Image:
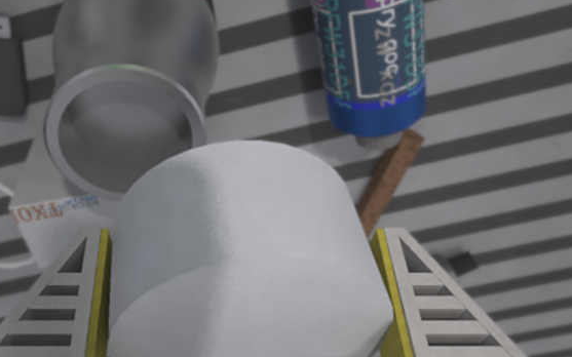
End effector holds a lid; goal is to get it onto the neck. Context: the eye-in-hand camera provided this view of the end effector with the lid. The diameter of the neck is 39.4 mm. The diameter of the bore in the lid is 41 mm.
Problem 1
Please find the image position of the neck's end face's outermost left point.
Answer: (46, 140)
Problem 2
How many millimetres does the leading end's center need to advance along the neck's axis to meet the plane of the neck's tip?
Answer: 38 mm
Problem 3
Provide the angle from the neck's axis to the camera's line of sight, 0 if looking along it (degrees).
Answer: 33
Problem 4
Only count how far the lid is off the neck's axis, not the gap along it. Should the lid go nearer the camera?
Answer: No
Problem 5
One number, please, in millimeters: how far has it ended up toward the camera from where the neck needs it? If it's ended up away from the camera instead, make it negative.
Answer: +5 mm
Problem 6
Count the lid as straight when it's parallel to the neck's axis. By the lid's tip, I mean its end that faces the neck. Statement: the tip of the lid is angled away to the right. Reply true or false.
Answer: false
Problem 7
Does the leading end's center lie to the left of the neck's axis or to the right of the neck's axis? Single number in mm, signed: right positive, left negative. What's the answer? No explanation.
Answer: 22
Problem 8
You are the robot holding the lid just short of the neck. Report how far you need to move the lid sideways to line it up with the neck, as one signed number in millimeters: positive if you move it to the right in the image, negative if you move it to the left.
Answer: -22 mm
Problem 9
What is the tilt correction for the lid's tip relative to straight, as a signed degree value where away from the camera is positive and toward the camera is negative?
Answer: +8°
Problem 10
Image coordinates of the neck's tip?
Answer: (125, 140)
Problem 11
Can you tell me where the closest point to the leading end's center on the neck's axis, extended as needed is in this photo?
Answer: (112, 249)
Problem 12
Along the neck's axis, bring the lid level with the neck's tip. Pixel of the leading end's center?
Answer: (219, 124)
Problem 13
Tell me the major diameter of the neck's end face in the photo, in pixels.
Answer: 158
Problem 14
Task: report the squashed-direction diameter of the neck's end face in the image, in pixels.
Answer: 131
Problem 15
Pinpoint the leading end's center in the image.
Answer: (232, 229)
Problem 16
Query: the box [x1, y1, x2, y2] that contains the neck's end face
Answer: [46, 69, 203, 201]
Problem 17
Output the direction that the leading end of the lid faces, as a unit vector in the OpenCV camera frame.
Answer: [-0.08, -0.70, 0.71]
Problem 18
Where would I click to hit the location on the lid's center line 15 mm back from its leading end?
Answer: (243, 299)
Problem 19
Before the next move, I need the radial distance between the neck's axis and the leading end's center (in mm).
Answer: 23
